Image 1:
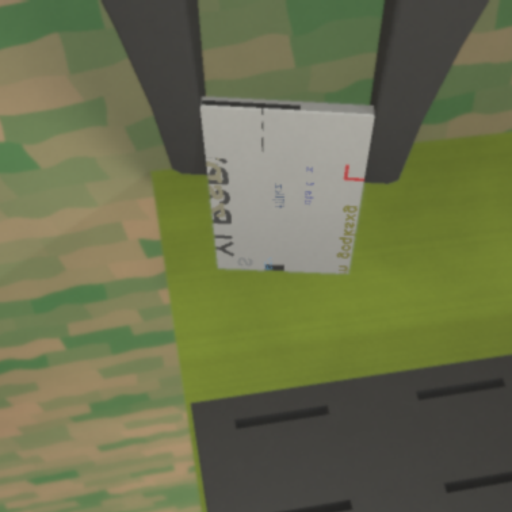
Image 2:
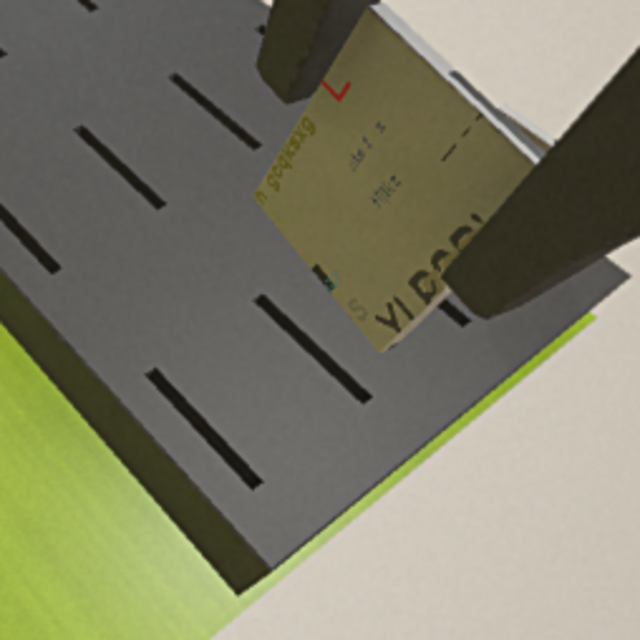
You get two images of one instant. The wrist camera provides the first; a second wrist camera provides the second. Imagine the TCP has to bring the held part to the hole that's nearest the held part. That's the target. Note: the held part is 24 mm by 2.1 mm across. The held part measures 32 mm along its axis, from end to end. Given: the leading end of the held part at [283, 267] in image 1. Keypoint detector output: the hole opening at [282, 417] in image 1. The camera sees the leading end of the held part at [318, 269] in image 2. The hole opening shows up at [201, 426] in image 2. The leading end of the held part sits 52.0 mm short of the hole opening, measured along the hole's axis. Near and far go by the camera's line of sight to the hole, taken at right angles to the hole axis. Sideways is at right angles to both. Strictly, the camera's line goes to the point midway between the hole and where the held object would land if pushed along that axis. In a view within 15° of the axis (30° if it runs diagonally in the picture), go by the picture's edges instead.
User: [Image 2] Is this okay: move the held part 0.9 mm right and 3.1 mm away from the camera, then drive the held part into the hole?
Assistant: No. Roll the held part 12 degrees counterclockwise, as seen from its tail end. Then make that move, and push it straight in.
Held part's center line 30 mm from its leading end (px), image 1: [287, 118]
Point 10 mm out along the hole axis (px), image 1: [282, 397]
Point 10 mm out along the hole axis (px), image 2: [222, 401]
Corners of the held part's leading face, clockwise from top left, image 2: [251, 197], [265, 193], [393, 348], [378, 354]
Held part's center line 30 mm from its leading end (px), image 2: [451, 99]
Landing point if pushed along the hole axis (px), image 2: [186, 435]
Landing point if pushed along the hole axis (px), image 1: [280, 406]
